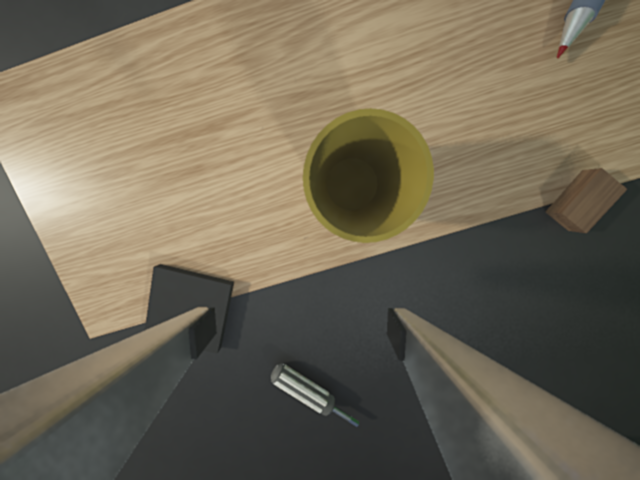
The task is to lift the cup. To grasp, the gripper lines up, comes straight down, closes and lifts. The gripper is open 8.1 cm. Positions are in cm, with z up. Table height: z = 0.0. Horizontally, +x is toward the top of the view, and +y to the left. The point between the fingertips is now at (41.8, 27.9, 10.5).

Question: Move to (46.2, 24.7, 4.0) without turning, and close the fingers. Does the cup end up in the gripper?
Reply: Yes.
